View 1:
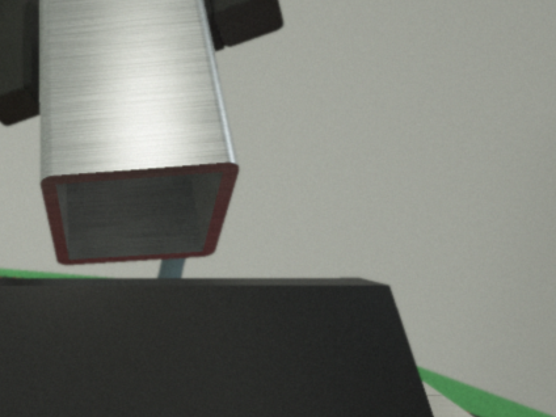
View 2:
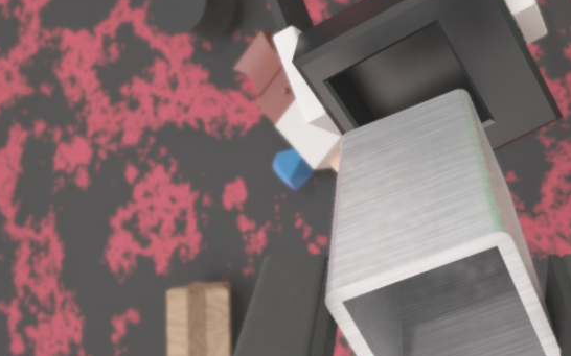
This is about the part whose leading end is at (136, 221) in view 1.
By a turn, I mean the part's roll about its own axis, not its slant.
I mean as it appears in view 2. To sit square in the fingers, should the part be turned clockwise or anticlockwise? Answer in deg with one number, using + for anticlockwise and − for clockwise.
-23
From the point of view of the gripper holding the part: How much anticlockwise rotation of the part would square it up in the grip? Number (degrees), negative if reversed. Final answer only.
-23
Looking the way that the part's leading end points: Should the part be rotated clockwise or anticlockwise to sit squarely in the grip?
clockwise
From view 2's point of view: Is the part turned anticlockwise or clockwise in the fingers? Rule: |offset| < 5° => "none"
anticlockwise
